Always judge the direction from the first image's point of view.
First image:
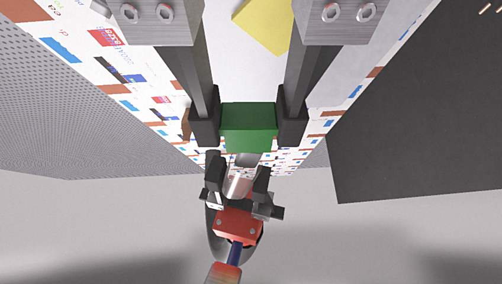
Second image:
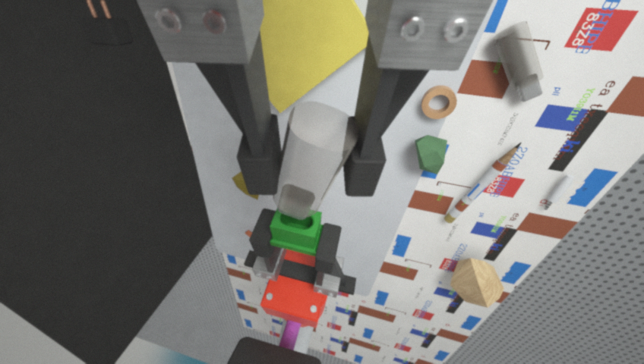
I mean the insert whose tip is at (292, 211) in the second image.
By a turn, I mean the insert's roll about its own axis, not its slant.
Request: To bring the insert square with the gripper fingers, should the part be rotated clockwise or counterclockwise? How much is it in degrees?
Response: 15° clockwise

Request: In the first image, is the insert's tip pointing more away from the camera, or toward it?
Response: toward

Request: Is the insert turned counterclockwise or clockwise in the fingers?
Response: counterclockwise
